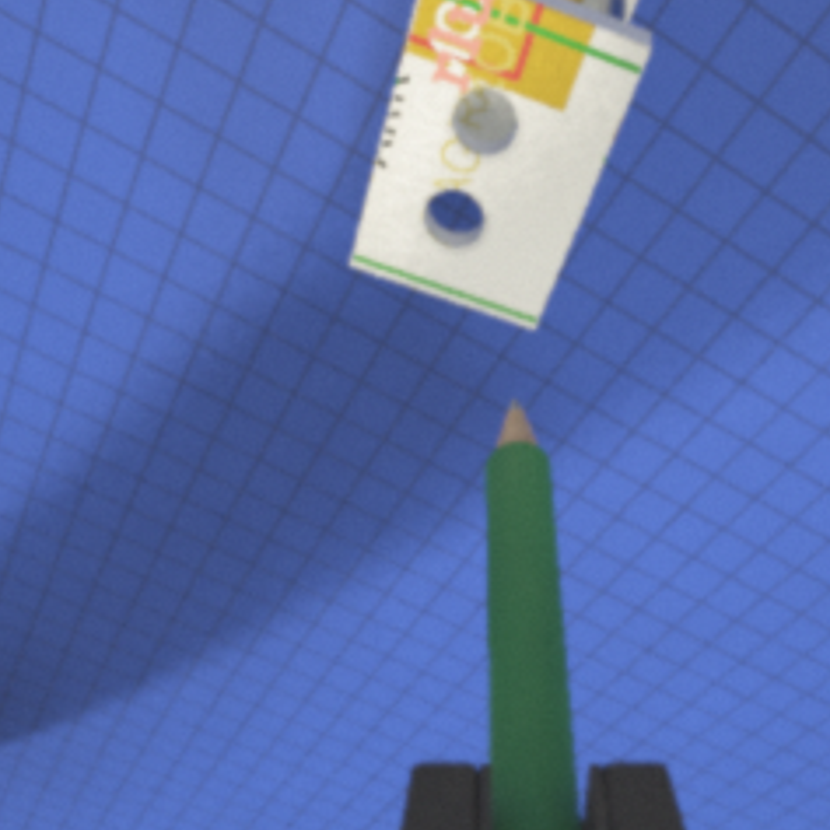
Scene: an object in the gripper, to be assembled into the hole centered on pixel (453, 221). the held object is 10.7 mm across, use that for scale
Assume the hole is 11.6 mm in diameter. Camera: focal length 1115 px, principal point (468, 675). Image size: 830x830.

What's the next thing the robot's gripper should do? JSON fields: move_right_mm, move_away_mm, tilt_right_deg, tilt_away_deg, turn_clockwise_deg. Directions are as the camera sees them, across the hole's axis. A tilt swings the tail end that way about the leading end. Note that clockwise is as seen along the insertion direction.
{"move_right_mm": -17.2, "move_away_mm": -12.2, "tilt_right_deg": -6, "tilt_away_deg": 6, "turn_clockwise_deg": 0}
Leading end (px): (515, 401)
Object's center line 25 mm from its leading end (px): (519, 484)
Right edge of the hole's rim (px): (483, 228)
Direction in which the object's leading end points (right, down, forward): [0.00, -0.71, 0.71]
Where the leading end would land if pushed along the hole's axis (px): (530, 298)
